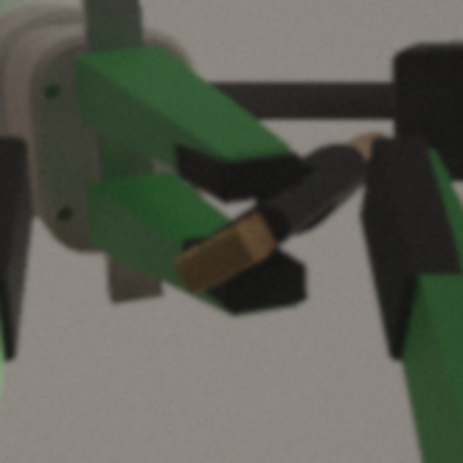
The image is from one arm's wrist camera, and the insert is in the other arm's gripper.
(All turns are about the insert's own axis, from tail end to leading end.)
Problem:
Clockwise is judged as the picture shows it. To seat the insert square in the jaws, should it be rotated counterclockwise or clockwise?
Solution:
Clockwise
